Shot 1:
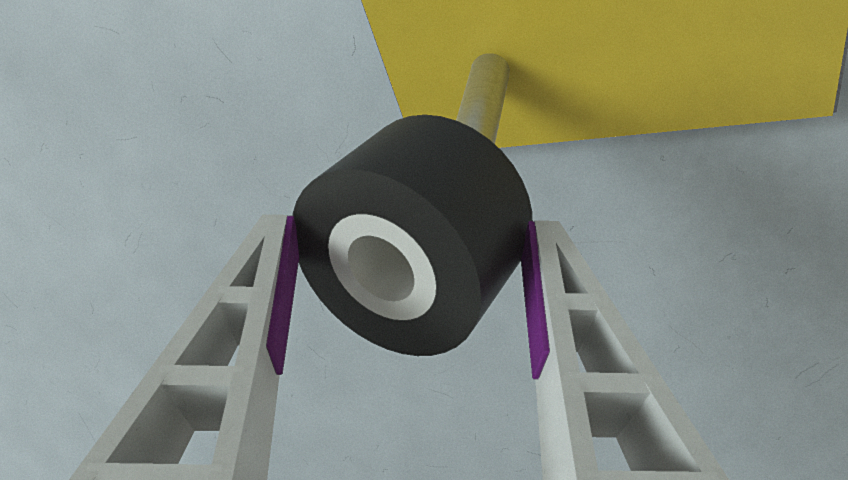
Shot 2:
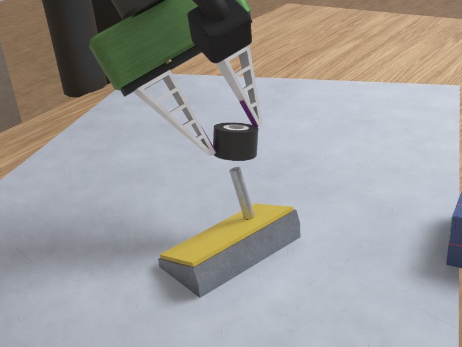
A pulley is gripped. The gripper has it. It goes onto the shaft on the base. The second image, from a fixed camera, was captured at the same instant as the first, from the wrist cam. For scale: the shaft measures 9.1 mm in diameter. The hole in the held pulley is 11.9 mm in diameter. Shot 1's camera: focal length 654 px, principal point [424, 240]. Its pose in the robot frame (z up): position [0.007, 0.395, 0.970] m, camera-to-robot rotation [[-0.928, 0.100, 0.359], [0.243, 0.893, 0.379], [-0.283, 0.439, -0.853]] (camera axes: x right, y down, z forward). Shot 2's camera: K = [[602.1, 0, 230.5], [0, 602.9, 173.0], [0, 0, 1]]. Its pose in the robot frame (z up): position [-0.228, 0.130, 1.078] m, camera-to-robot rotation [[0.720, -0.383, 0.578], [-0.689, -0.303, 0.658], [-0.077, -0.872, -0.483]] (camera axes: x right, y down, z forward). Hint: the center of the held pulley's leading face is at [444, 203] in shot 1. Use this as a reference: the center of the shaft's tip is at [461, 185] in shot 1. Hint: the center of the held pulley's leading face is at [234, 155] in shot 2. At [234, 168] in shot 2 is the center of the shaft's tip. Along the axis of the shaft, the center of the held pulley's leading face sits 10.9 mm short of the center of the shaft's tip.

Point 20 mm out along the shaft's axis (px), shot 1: [442, 261]
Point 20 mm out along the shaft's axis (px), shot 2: [227, 144]
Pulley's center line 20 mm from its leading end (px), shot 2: [235, 129]
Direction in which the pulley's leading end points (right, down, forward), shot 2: [-0.05, 0.96, 0.29]
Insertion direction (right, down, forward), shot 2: [0.29, 0.93, 0.22]
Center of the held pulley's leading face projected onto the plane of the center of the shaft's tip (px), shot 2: [238, 168]
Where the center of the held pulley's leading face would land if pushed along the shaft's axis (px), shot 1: [454, 163]
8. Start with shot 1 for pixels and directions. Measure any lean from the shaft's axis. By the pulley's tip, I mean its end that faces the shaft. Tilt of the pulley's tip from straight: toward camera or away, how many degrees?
Away, 8°
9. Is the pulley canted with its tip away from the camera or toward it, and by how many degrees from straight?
Tip away from the camera, 8°
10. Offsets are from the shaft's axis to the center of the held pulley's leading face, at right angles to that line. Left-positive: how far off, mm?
2.3 mm
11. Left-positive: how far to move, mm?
-2.3 mm
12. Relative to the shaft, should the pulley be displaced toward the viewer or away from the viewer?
Away from the viewer
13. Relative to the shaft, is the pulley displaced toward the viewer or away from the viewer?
Toward the viewer
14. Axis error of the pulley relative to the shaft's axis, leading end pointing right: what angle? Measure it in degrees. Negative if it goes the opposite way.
18
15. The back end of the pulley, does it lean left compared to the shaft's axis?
Yes
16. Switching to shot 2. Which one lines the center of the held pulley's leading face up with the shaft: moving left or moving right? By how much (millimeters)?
Left, 3.1 mm
